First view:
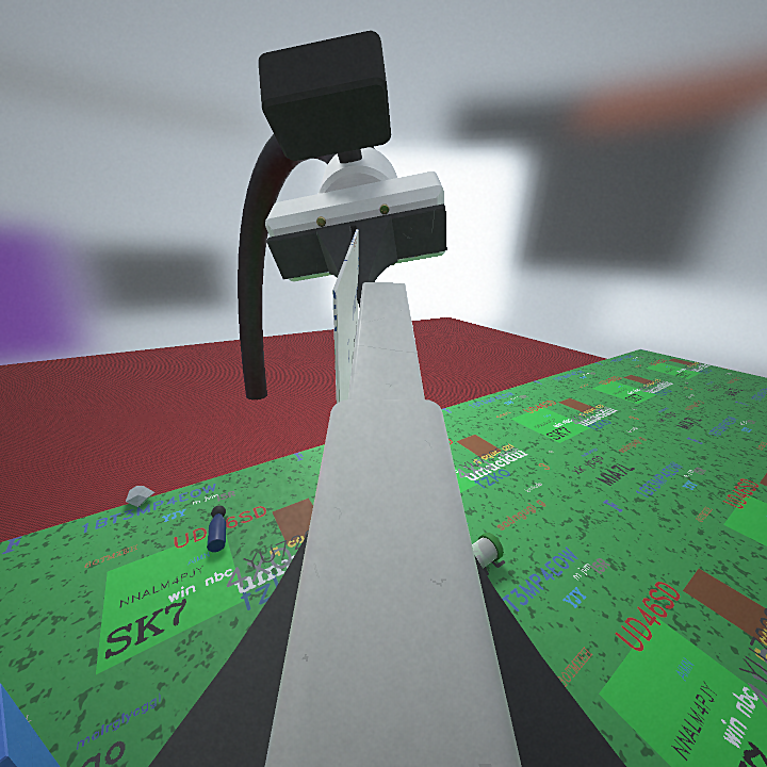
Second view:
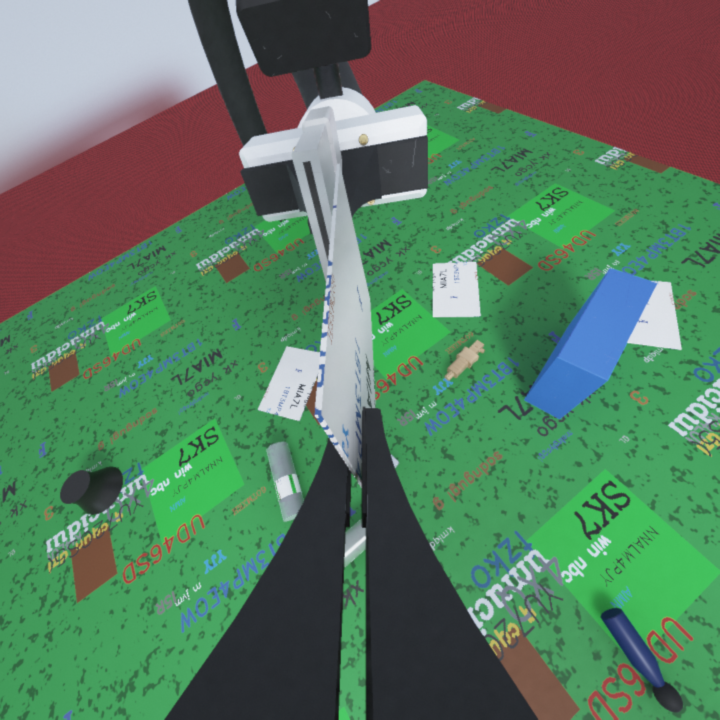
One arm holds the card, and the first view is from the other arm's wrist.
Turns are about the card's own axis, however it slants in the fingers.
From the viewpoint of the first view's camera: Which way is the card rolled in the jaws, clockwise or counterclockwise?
clockwise
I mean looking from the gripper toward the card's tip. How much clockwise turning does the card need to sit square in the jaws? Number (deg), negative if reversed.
13
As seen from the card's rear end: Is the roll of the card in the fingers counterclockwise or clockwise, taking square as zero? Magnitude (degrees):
13 degrees counterclockwise
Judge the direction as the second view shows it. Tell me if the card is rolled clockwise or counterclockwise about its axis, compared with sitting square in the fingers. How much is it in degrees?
13 degrees counterclockwise
